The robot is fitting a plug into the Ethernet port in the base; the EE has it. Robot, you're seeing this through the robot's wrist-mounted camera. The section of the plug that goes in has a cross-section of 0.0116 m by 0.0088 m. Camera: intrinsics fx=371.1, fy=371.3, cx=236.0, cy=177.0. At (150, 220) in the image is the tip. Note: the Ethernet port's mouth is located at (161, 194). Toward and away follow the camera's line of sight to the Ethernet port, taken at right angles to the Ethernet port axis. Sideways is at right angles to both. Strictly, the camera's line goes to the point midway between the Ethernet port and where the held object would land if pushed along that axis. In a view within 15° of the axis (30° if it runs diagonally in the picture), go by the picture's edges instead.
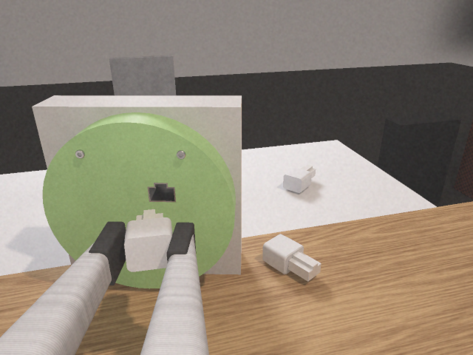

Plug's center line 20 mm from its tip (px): (150, 238)
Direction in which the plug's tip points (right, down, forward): [-0.21, -0.25, 0.94]
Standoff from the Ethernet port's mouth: 16.5 mm
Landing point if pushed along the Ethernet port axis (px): (158, 202)
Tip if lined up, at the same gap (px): (154, 212)

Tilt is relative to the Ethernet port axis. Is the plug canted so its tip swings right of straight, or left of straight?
Left

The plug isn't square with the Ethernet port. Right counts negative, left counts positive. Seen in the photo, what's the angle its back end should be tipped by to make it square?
8.0°

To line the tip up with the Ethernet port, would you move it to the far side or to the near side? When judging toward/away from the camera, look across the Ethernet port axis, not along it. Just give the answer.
Near side

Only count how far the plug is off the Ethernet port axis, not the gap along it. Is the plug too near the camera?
No

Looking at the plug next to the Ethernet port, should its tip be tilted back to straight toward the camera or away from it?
Its tip should be tilted back toward the camera.
